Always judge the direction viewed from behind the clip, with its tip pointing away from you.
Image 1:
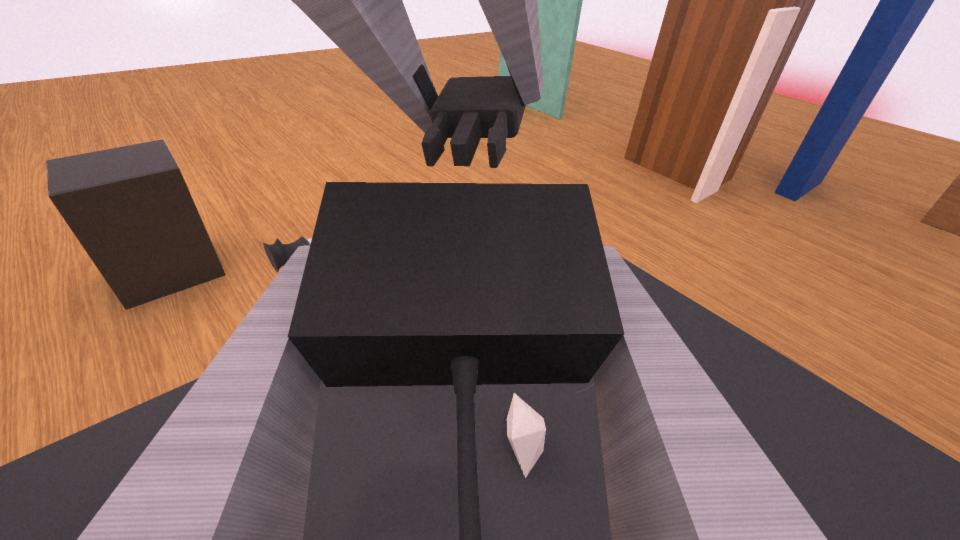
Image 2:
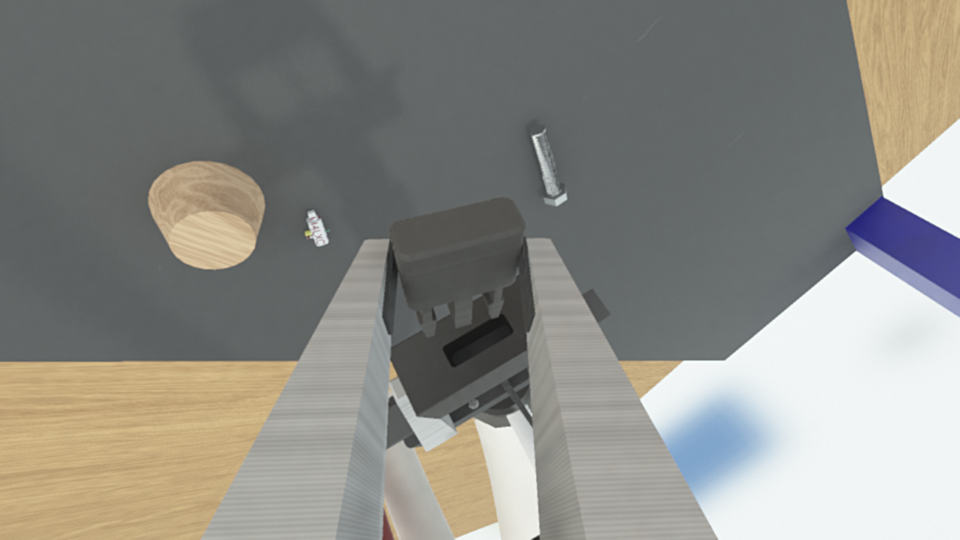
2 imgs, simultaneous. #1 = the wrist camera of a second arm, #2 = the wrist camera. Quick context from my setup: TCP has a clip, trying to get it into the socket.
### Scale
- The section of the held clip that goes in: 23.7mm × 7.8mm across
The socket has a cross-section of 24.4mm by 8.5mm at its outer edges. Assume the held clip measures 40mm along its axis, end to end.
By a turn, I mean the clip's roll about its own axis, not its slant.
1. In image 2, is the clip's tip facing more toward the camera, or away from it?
Away
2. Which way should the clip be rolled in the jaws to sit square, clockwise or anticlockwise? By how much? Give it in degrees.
17 degrees clockwise
